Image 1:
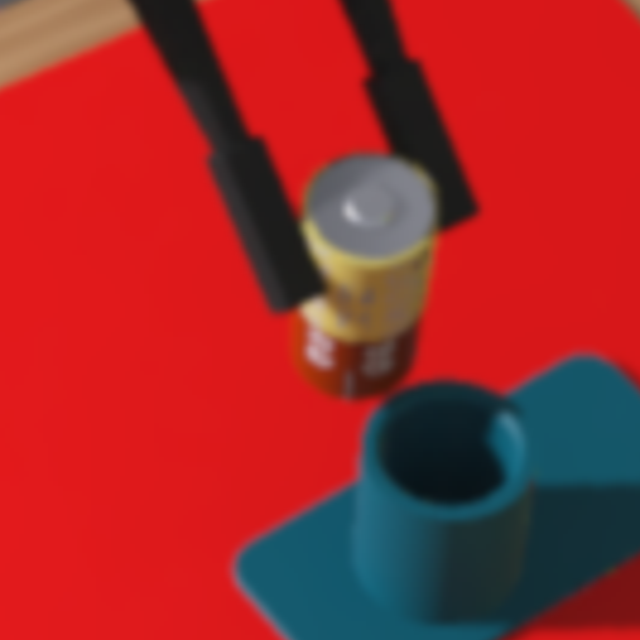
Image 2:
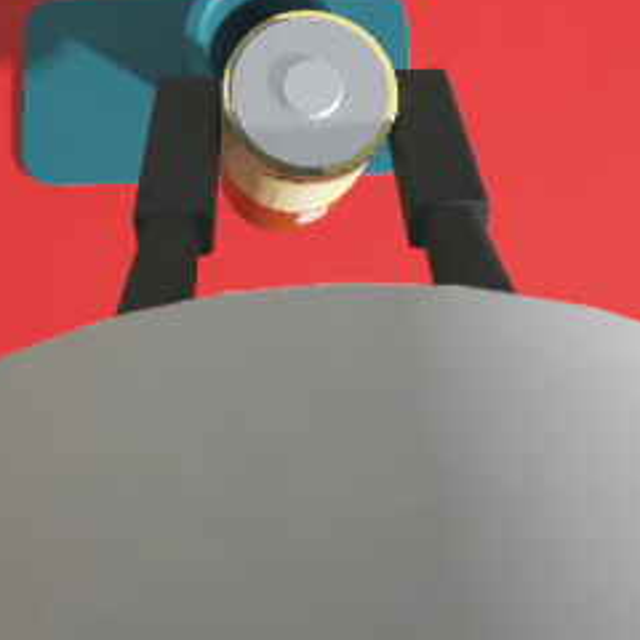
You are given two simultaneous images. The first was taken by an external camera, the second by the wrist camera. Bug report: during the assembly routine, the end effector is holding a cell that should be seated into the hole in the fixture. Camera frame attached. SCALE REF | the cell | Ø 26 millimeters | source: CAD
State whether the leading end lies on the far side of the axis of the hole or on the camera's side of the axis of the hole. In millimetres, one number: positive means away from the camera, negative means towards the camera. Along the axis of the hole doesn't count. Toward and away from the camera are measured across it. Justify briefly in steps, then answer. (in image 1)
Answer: Image 1: leading end at [353, 346], hole at [449, 447]
Image 2: leading end at [282, 170], hole at [267, 38]
Let g be the gap along the axis, d the offset away from image 1's camera, and s the offset to the right in image 1
s ≈ -20.8 mm
In image 1 it looks 18.3 mm out along the axis: 0.61 g + 0.79 d + 0.02 s = 18.3
In image 2 it looks -26.8 mm out along the axis: 0.27 g - 0.77 d + 0.58 s = -26.8
Solving: g = 4.1 mm, d = 20.6 mm
Answer: 20.6

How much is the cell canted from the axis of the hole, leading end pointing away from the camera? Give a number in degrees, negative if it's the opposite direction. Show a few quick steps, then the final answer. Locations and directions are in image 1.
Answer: If it were straight, the cell would be seen about 39° from end-on
It's seen about 32° from end-on
Its upper end leans 39 - 32 = 7° towards the camera, so its leading end points away from the camera
Answer: 7

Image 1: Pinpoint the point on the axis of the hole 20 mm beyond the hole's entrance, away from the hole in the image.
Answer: [456, 385]

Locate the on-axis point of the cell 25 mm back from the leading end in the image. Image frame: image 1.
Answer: [362, 279]

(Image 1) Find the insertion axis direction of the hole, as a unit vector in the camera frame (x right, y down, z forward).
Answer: [-0.02, 0.56, 0.83]

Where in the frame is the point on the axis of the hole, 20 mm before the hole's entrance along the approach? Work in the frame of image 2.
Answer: [268, 9]

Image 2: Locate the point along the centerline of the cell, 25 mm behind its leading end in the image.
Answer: [294, 136]

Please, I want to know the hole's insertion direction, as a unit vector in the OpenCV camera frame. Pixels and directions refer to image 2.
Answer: [-0.01, 0.18, 0.98]

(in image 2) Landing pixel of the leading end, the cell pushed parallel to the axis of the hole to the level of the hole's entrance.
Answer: [282, 172]

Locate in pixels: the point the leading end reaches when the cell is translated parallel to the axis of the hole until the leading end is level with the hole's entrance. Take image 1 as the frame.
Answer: [353, 359]
